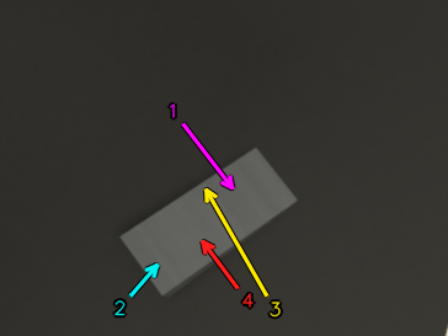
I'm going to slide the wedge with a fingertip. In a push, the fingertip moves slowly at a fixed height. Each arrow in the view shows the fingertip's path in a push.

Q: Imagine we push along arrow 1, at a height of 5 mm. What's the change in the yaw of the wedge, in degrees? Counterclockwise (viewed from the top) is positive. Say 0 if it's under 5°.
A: -22

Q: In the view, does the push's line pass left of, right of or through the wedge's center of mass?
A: Right of it

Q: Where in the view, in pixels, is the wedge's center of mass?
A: [196, 231]

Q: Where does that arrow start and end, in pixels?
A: From [183, 124] to [232, 187]
